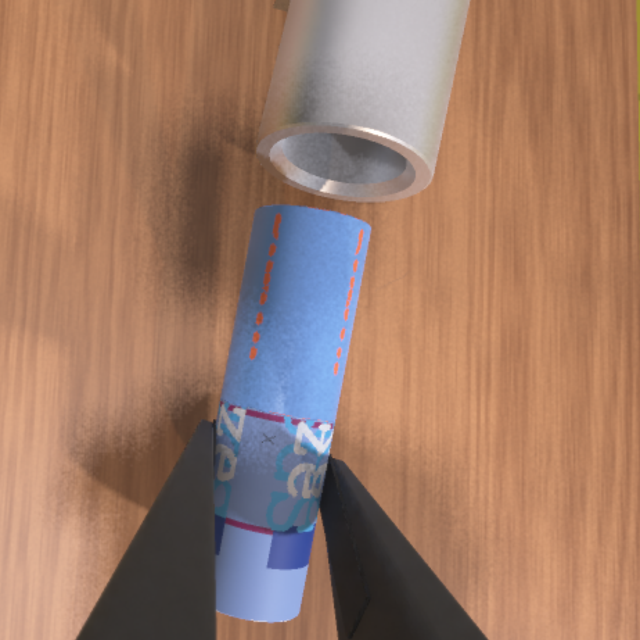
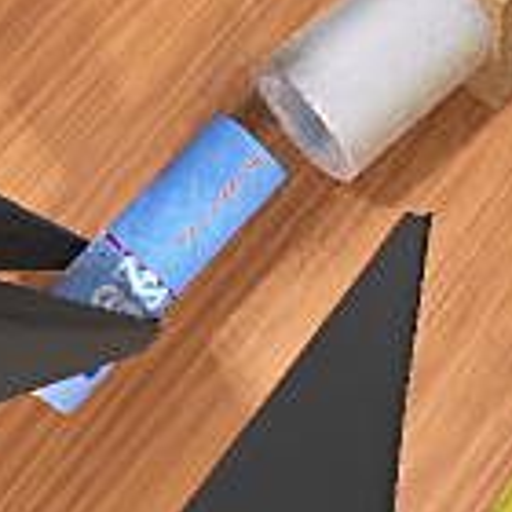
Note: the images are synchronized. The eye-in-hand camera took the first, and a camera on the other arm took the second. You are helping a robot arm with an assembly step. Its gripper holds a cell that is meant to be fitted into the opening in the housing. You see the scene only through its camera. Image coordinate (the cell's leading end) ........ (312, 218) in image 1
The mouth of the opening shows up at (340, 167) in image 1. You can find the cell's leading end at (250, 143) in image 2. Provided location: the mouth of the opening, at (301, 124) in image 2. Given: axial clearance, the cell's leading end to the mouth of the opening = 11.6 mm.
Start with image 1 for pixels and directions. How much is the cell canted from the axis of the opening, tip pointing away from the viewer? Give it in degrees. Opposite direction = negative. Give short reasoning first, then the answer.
If it were straight, the cell would be seen about 71° from end-on
It's seen about 79° from end-on
Its rear end leans 79 - 71 = 8° away from the viewer, so its tip points toward the viewer
So: -8
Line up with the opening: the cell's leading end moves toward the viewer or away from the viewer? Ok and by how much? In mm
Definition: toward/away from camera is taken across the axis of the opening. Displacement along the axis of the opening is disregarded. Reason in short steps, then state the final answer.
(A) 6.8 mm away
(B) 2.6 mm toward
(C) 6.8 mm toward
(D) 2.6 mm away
Image 1: tip at (312, 218), opening at (340, 167)
Image 2: tip at (250, 143), opening at (301, 124)
Let g be the gap along the axis, d the offset away from image 1's camera, and s the offset to the right in image 1
s ≈ -2.9 mm
In image 1 it looks 9.6 mm out along the axis: 0.92 g + 0.4 d = 9.6
In image 2 it looks -3.9 mm across the axis (down is positive): 0.61 d + 0.8 s = -3.9
Solving: g = 11.6 mm, d = -2.6 mm
So: D
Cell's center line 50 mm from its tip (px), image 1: (261, 490)
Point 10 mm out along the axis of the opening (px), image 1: (329, 218)
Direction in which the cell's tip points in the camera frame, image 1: [0.18, -0.98, -0.01]
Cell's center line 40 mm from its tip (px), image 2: (125, 279)
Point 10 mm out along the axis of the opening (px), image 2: (267, 153)
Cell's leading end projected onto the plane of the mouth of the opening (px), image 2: (289, 110)
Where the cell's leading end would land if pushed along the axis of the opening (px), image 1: (326, 159)
